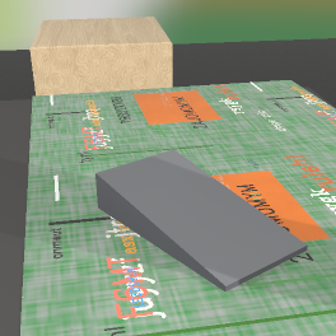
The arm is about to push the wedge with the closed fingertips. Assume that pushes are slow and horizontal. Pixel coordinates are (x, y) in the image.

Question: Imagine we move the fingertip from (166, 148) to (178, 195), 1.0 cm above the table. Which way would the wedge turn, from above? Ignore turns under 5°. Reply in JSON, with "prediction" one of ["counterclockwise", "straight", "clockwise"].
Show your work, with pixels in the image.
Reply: In the image, it goes mostly down.
The center of mass is at (179, 206).
The push's line passes through the center of mass.
Pushing down, through the center of mass, slides it with almost no turn.
Answer: {"prediction": "straight"}
